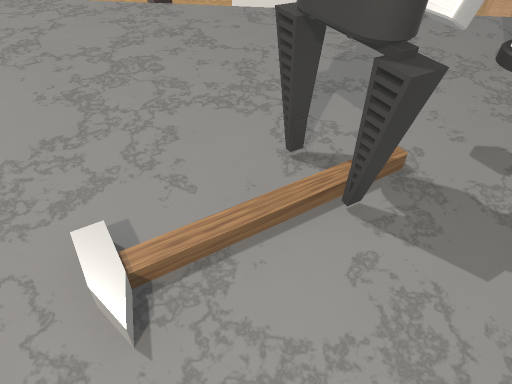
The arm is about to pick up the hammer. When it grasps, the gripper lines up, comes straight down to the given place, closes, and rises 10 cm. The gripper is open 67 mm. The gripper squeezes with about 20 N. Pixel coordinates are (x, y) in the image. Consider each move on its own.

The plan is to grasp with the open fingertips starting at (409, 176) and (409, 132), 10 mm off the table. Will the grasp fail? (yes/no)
yes

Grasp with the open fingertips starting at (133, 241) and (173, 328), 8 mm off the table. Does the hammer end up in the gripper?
Yes.

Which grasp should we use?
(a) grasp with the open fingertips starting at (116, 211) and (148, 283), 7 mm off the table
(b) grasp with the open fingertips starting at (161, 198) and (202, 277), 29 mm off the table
(a)

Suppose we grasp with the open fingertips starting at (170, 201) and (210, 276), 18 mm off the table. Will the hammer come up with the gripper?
No.

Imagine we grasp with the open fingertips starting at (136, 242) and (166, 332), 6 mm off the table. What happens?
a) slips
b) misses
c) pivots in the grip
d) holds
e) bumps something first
d

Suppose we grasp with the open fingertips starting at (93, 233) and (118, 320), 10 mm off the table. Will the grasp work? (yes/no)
no
